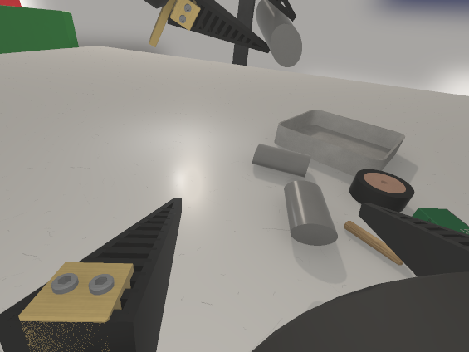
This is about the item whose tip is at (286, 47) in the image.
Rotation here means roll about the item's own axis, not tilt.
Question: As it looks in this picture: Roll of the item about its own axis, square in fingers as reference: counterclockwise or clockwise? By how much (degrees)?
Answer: clockwise, 23°

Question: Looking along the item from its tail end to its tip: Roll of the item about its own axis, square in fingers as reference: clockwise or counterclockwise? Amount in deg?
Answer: counterclockwise, 23°

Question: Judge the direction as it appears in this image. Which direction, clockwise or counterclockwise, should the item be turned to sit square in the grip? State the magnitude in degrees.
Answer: counterclockwise, 23°

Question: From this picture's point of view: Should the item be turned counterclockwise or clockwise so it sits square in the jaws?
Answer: counterclockwise
